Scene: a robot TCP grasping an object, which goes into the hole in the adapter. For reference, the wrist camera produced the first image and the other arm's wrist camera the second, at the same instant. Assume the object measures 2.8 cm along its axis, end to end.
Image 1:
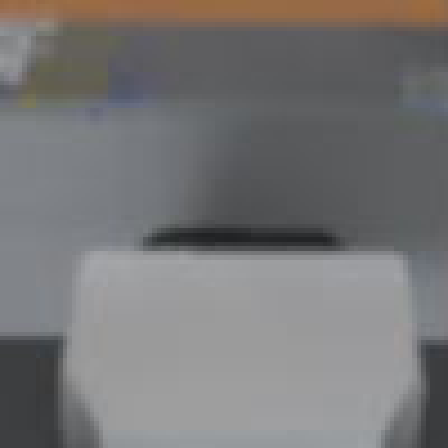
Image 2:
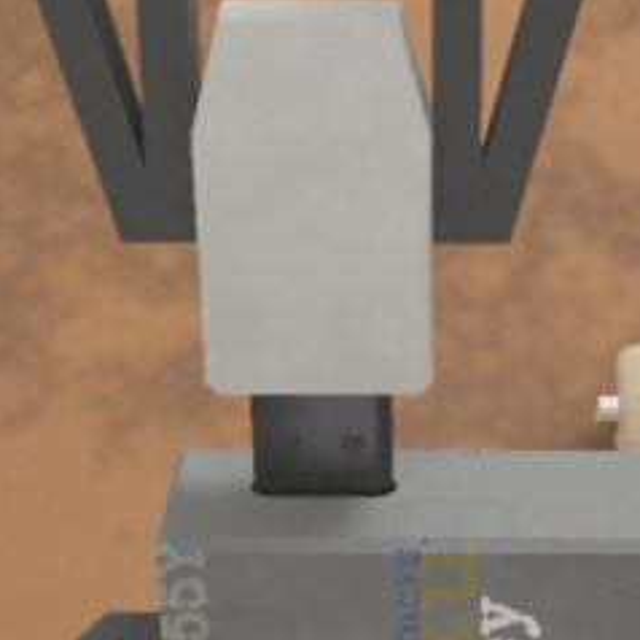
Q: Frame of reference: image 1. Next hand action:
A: It's lined up and straight, so push it straight in.
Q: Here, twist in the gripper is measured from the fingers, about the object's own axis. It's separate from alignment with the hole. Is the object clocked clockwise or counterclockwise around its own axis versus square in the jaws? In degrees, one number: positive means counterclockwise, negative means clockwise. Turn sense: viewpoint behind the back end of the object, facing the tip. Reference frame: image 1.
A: 0
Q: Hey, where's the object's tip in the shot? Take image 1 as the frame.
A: (242, 264)
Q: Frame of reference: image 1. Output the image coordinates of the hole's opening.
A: (242, 263)
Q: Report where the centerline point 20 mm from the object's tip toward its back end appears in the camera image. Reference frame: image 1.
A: (241, 414)
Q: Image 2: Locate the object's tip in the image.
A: (323, 483)
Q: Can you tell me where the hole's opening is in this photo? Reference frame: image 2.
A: (323, 485)
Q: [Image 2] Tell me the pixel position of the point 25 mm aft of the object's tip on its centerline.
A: (311, 67)
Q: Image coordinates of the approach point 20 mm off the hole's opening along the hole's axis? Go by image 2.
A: (314, 160)
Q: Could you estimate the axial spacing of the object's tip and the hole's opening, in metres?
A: 0.0001 m
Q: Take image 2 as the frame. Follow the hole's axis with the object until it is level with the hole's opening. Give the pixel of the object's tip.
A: (323, 485)
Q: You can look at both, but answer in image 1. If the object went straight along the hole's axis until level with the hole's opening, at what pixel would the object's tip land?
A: (242, 263)
